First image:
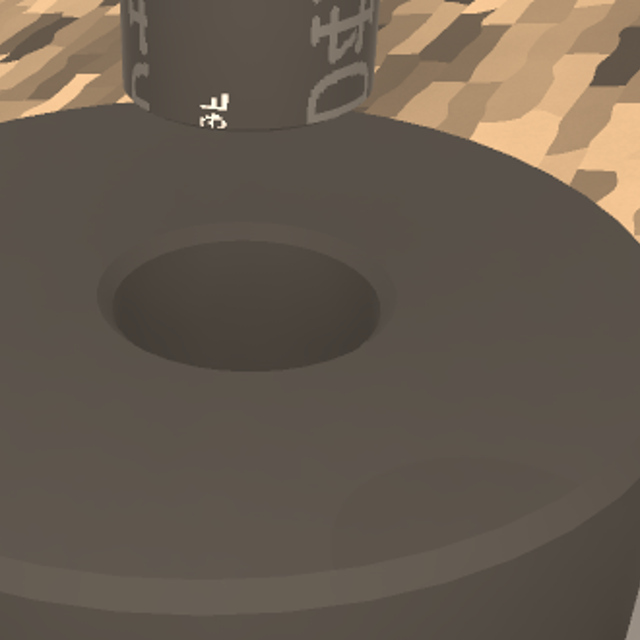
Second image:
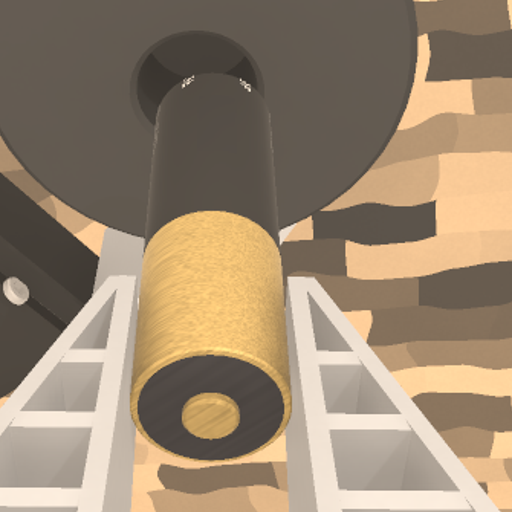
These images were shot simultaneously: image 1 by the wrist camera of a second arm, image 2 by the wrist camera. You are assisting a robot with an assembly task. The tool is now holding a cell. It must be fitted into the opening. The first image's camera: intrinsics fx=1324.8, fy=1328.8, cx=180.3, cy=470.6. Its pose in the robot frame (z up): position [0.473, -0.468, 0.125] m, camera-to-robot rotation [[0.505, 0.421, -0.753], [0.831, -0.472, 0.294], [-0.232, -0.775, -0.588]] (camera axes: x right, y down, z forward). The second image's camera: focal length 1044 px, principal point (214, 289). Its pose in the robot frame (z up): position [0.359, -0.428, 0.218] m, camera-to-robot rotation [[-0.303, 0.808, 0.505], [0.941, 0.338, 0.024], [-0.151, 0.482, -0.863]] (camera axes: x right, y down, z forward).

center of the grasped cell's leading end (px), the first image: (247, 86)
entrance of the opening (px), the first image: (246, 290)
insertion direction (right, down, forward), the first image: [0.01, 0.80, 0.60]
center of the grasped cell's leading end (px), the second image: (213, 123)
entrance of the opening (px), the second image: (197, 93)
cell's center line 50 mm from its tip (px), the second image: (210, 410)
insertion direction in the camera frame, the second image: [0.00, -0.63, 0.78]
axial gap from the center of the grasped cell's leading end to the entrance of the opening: 11.6 mm
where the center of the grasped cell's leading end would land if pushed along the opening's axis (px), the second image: (213, 79)
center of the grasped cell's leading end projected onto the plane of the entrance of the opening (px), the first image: (243, 266)
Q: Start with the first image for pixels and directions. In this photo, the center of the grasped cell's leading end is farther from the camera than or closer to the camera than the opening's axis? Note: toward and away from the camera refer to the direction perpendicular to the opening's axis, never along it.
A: farther
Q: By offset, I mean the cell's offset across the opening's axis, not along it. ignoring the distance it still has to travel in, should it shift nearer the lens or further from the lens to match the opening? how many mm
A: nearer the lens, 3.0 mm
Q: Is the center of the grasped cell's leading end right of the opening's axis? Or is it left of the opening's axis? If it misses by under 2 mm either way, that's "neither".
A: neither
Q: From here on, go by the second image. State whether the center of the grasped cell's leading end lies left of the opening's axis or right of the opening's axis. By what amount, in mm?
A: right, 2.2 mm
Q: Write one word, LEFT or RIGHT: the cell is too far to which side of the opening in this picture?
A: RIGHT
